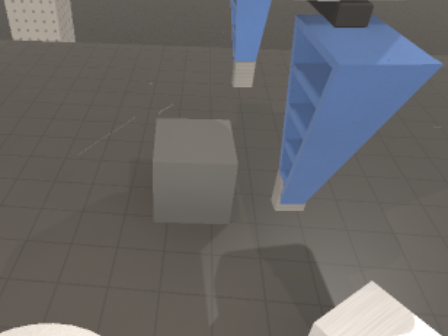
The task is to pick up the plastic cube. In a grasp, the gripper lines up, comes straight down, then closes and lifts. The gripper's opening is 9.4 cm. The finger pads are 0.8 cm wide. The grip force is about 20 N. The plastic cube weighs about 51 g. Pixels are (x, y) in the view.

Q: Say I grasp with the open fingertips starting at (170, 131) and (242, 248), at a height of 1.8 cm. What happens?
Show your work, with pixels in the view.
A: Way in: clear.
The fingers overlap it by 2.0 cm from their tips.
Width at the pads: 4.2 cm
Once gripped, the pads press on it about 15° from head-on.
Weight: about 51 g
Center of mass: (192, 170), 0.3 cm horizontally from the middle of where it's gripped
The pads can hold that.
Answer: It's held firmly, and lifts cleanly.
